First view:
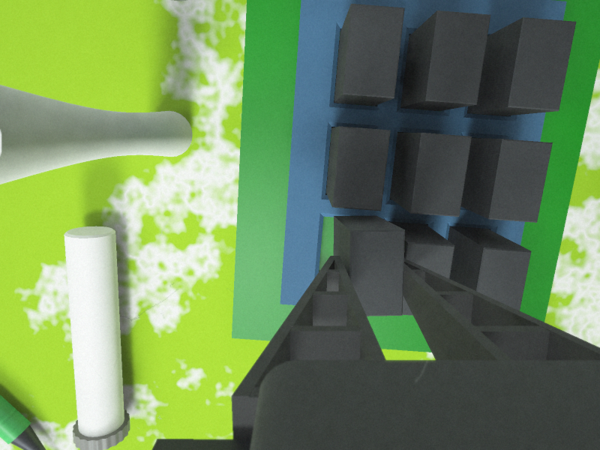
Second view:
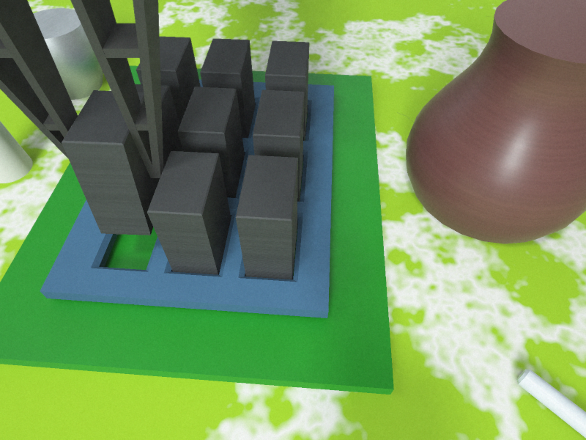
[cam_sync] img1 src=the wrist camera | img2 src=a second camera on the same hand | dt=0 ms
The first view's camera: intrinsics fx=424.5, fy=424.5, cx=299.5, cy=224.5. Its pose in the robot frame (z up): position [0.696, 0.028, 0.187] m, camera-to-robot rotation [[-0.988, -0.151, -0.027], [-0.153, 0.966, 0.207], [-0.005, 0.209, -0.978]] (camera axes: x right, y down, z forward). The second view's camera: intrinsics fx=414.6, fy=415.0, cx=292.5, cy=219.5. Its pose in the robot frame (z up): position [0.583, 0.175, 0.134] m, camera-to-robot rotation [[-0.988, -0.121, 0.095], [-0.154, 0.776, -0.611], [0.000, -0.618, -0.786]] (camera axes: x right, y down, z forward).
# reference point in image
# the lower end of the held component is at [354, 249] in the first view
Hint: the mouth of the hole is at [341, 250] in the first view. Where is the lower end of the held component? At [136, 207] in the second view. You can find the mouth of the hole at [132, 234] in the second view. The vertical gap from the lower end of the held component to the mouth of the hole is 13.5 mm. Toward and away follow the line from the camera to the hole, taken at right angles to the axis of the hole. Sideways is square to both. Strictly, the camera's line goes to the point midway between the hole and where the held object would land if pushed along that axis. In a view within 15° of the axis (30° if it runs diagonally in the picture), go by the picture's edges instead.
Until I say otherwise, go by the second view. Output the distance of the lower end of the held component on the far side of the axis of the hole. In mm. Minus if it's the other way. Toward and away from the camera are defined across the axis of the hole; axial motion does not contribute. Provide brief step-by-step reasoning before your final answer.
The second view: leading end at [136, 207], hole at [132, 234]
The first view: leading end at [354, 249], hole at [341, 250]
Let g be the gap along the axis, d the offset away from the second view's camera, and s the offset to the right in the second view
s ≈ 6.1 mm
In the second view it looks 9.8 mm out along the axis: 0.66 g + 0.75 d - 0.02 s = 9.8
In the first view it looks 1.2 mm out along the axis: 0.28 g - 0.94 d - 0.21 s = 1.2
Solving: g = 13.5 mm, d = 1.4 mm
Answer: 1.4

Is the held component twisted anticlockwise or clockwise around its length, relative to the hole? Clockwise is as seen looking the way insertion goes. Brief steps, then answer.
Across its leading end, its midline runs from [114, 206] to [158, 207]
Matched to the hole, that would run from [114, 205] to [157, 209]
So it's rolled about 4° anticlockwise
Answer: anticlockwise

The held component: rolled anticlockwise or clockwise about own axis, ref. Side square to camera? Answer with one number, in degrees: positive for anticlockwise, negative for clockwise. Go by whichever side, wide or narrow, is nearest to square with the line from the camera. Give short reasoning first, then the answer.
Across its leading end, its midline runs from [114, 206] to [158, 207]
Square to the camera, that would run from [113, 213] to [158, 201]
So it's rolled about 26° clockwise
Answer: -26

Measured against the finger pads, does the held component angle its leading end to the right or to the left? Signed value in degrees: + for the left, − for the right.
3

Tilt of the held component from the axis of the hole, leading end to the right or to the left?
left

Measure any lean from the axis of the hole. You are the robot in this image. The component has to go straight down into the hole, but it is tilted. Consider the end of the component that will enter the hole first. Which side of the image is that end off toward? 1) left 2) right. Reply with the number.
1
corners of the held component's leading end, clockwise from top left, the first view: [334, 216], [374, 216], [373, 281], [334, 281]
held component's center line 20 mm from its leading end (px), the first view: [363, 258]
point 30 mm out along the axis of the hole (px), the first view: [348, 270]
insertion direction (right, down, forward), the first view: [0.01, -0.21, 0.98]
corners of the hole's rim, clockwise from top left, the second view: [122, 205], [165, 208], [144, 267], [97, 264]
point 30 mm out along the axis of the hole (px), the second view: [108, 187]
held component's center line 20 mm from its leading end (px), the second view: [124, 170]
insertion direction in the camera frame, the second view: [0.00, 0.62, 0.79]
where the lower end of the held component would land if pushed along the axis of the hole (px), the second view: [145, 226]
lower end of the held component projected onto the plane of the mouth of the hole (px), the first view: [351, 242]

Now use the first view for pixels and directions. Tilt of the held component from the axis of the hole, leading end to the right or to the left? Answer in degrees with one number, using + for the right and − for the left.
-5
